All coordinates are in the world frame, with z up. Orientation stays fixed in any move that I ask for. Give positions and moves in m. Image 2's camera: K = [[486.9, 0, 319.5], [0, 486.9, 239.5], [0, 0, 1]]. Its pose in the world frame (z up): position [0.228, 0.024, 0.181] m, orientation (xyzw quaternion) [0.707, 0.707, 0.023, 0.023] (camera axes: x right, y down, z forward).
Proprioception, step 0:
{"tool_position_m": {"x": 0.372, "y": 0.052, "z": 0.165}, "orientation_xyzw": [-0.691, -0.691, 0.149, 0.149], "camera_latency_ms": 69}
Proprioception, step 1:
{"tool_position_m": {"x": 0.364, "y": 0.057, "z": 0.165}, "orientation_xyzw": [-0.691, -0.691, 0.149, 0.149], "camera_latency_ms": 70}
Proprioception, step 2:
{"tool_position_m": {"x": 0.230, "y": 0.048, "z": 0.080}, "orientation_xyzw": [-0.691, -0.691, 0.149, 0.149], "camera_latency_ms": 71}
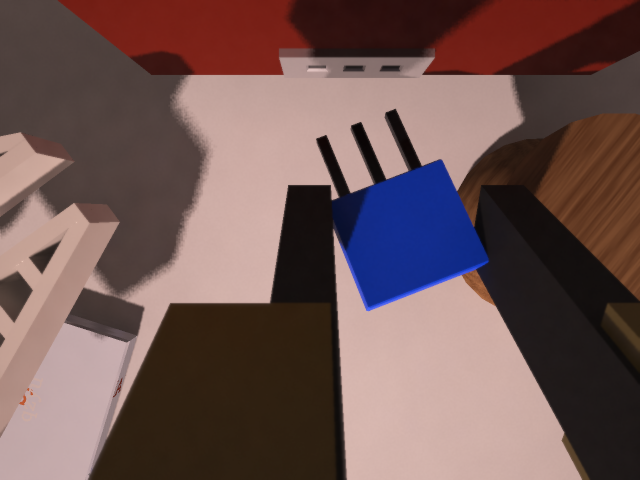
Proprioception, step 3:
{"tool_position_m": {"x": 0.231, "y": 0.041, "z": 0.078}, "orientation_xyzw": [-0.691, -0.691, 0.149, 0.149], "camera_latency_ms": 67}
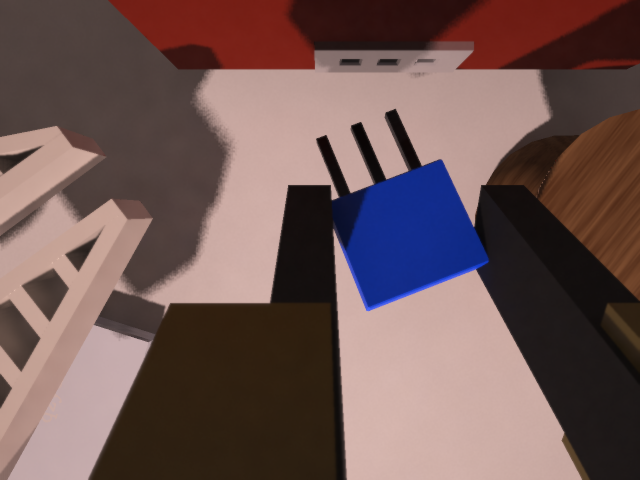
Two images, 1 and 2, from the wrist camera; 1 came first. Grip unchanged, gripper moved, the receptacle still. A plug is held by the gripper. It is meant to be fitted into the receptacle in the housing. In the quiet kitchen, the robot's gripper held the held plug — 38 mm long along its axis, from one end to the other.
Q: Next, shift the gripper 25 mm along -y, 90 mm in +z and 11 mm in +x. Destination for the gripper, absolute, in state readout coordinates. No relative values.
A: {"x": 0.242, "y": 0.016, "z": 0.168}

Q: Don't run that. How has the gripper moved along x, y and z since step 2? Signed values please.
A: {"x": 0.001, "y": -0.007, "z": -0.002}

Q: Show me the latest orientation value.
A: [-0.691, -0.691, 0.149, 0.149]
